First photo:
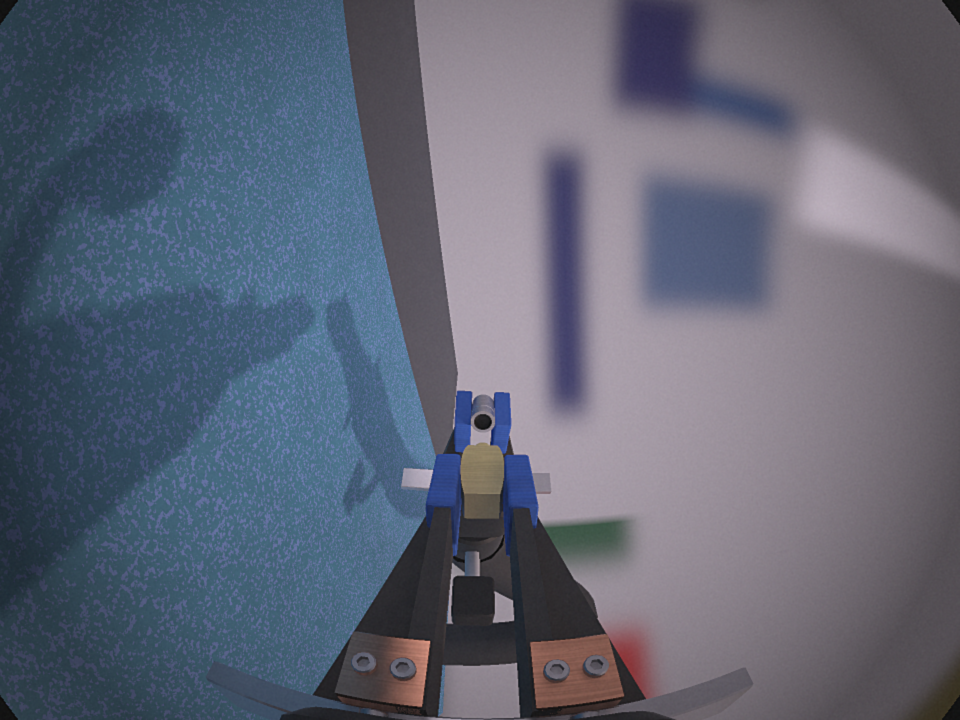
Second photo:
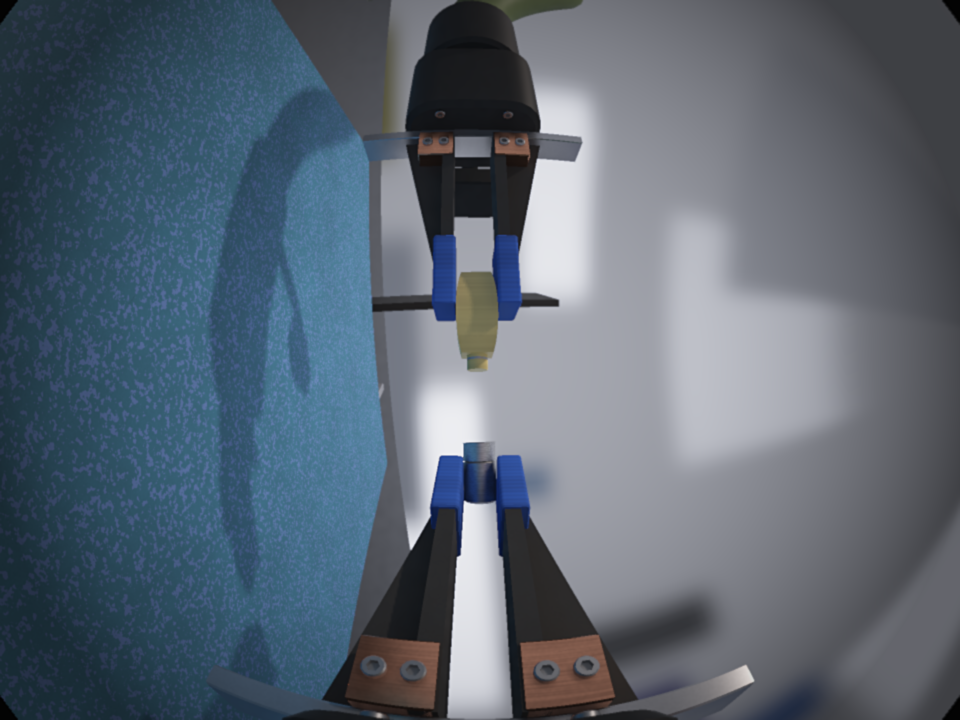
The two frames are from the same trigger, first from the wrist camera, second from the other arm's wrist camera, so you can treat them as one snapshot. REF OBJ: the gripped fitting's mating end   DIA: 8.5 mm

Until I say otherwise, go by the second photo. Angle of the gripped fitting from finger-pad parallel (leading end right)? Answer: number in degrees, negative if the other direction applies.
0
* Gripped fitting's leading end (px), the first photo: (482,449)
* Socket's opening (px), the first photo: (482,422)
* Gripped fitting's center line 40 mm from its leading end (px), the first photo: (482,505)
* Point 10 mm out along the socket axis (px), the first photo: (482,430)
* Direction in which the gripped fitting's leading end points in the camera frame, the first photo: [0.01, -0.29, 0.96]
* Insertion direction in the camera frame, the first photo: [0.01, -0.29, 0.96]
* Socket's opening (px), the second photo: (479,442)
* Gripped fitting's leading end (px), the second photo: (477,370)
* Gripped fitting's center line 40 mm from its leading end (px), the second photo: (475,279)
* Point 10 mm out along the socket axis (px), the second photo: (478,417)
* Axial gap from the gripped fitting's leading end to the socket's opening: 28.8 mm
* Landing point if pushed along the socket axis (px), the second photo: (479,442)
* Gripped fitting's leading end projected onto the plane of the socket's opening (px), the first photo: (482,422)
